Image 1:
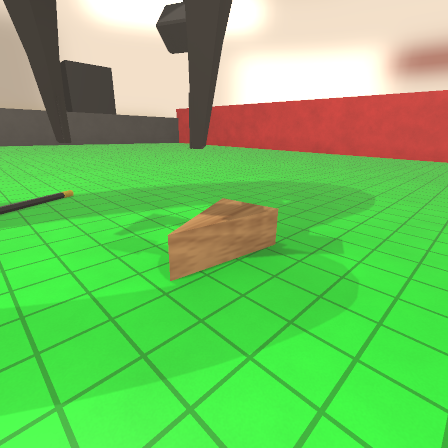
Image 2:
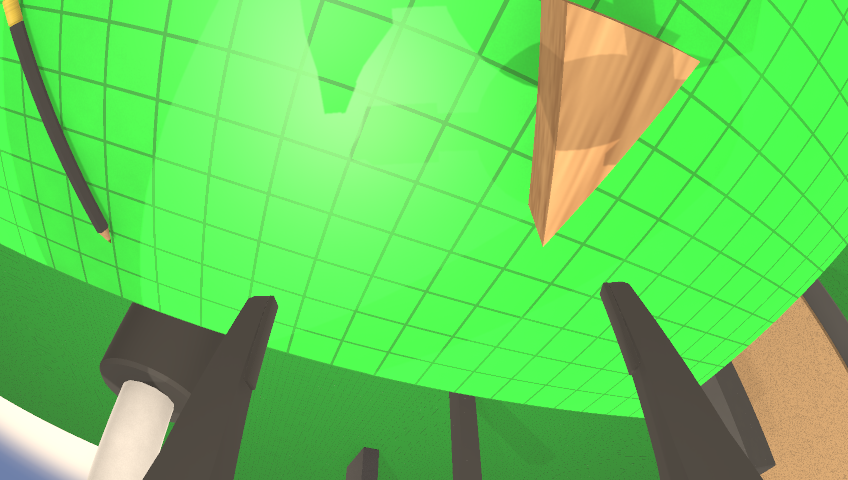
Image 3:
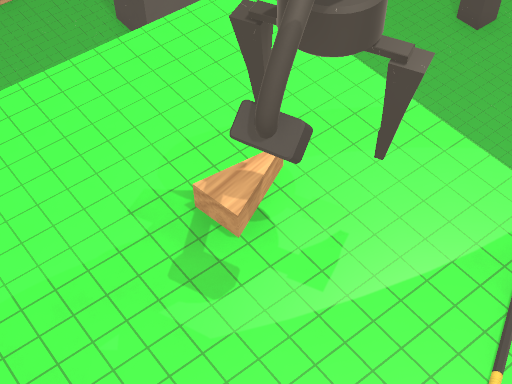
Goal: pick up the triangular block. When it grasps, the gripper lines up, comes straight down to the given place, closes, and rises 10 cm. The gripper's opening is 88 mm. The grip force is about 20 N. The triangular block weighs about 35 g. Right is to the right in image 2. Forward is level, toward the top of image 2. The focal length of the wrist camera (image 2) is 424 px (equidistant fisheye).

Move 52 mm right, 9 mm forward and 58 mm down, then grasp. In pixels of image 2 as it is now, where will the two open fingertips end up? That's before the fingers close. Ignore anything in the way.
(456, 162) and (673, 161)

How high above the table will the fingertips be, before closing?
13 mm

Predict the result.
It's held firmly, and lifts cleanly.

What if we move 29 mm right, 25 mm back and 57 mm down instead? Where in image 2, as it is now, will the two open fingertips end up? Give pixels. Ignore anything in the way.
(395, 238) and (604, 230)

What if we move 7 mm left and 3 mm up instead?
(250, 307) and (580, 296)

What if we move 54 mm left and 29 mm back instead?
(160, 348) and (404, 356)

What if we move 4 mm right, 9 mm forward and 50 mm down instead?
(319, 175) and (572, 166)

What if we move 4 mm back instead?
(280, 310) and (596, 298)

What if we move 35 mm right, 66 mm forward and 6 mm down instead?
(399, 35) and (774, 65)

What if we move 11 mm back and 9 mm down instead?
(291, 303) and (582, 292)

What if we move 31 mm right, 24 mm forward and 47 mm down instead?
(394, 139) and (652, 138)
